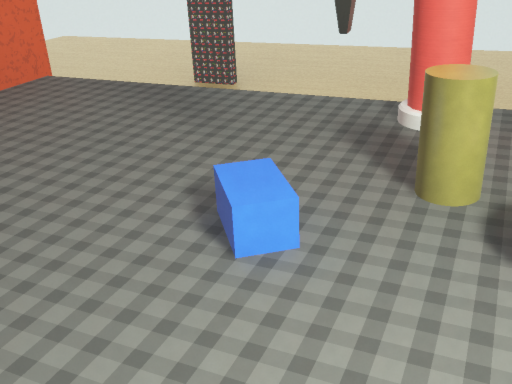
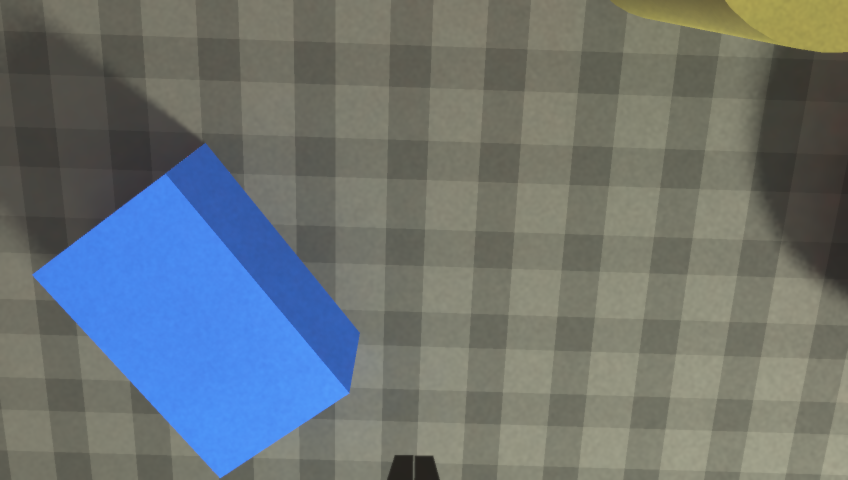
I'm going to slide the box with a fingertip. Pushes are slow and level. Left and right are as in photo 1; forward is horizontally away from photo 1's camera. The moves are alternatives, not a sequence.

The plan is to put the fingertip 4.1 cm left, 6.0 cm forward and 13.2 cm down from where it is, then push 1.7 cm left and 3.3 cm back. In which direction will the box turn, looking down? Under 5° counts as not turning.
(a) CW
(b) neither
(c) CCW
c

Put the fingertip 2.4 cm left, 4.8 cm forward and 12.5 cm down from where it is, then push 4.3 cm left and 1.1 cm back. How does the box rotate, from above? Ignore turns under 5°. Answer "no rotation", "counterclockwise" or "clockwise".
counterclockwise

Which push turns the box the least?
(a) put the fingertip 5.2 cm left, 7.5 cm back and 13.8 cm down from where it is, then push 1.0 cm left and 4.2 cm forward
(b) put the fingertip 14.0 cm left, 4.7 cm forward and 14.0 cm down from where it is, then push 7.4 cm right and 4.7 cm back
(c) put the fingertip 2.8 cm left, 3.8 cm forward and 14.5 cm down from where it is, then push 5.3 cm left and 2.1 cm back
(a)

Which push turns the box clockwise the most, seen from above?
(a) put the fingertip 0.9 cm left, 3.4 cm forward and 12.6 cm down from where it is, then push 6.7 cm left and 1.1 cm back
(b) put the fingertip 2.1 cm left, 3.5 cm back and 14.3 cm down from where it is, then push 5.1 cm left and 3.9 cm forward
(b)

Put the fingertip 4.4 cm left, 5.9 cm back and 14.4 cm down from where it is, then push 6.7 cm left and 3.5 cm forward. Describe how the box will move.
It slides, and turns clockwise by about 35° (seen from above).

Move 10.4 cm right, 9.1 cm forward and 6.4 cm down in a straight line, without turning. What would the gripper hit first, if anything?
The cylinder
